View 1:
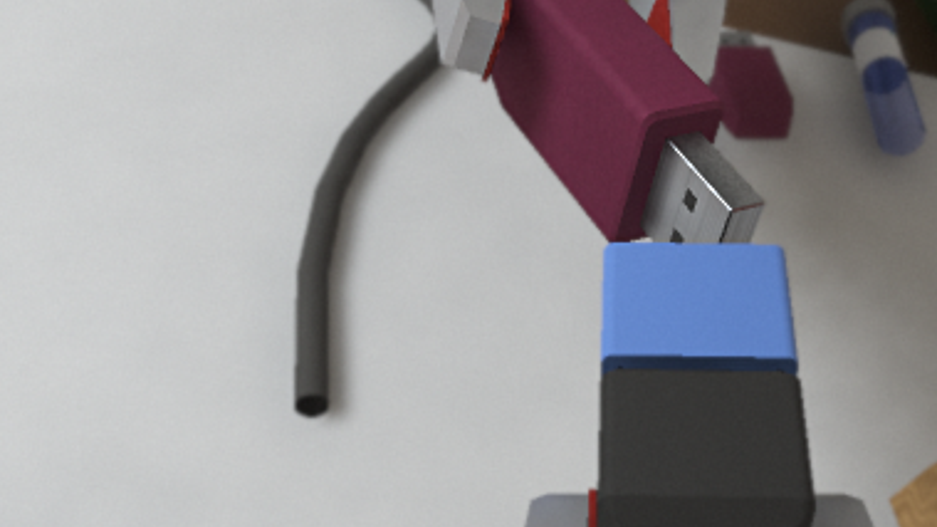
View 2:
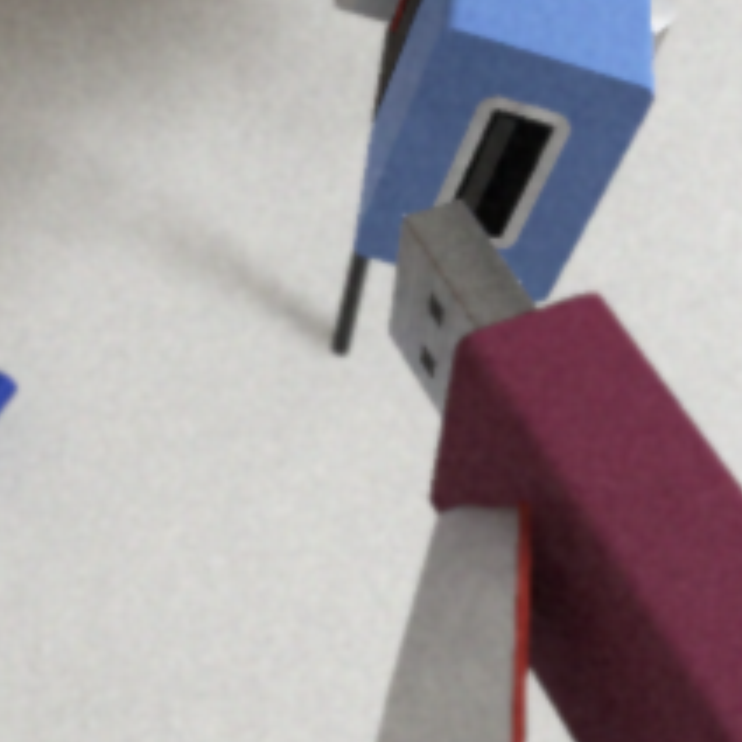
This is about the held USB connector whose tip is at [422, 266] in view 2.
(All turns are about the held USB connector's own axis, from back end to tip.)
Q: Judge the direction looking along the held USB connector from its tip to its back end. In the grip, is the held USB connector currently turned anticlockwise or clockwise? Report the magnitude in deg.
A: anticlockwise, 9°
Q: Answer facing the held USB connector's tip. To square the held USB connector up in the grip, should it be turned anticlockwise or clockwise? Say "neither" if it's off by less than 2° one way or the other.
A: clockwise
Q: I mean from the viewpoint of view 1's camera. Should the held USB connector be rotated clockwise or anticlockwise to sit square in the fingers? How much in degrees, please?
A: clockwise, 9°
